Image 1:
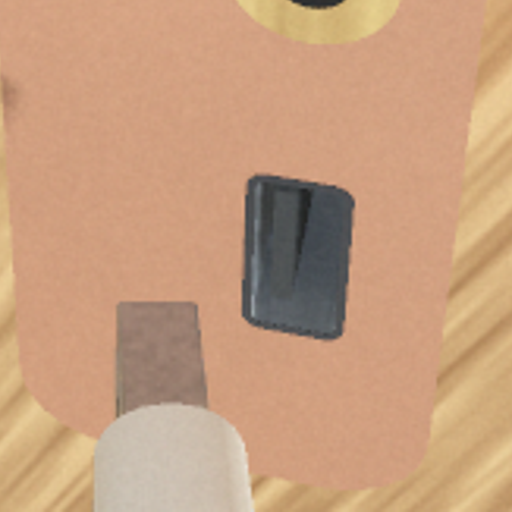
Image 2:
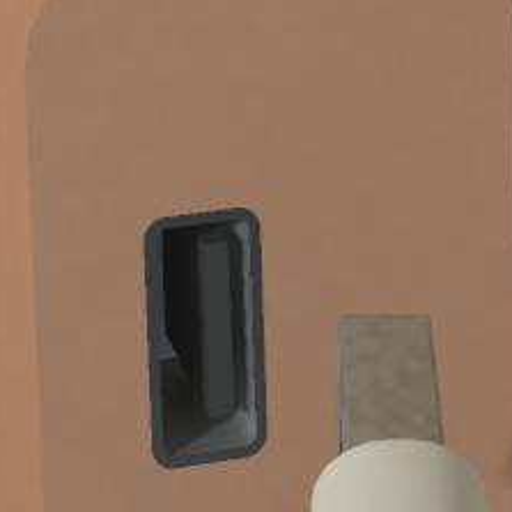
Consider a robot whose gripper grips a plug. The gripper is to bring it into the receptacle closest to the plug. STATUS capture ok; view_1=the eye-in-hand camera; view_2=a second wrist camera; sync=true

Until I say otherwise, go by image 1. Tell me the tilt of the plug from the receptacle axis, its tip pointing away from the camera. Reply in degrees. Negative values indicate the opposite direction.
17
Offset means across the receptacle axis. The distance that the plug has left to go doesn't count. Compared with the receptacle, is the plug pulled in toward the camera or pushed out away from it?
Pushed out
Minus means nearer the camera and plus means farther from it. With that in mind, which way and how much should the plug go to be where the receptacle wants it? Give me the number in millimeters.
-0.7 mm
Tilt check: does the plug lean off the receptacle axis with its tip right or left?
left
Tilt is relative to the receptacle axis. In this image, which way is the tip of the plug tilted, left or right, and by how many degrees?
Left, 13 degrees
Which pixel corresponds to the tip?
(154,388)
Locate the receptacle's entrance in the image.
(296,259)
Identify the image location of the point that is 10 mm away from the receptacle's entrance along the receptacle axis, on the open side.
(268,396)
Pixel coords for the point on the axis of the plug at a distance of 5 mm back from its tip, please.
(159,448)
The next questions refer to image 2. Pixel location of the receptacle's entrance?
(206,338)
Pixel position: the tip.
(382,411)
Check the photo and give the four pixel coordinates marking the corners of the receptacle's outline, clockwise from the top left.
(154,229), (248,217), (256,444), (163,459)
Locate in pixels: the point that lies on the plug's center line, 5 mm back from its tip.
(387,483)
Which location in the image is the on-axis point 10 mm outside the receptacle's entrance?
(253,420)
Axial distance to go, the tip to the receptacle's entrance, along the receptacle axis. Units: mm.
10.9 mm
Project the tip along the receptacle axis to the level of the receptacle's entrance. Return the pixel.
(320,323)
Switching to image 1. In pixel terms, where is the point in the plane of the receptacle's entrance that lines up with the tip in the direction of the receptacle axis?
(192,240)
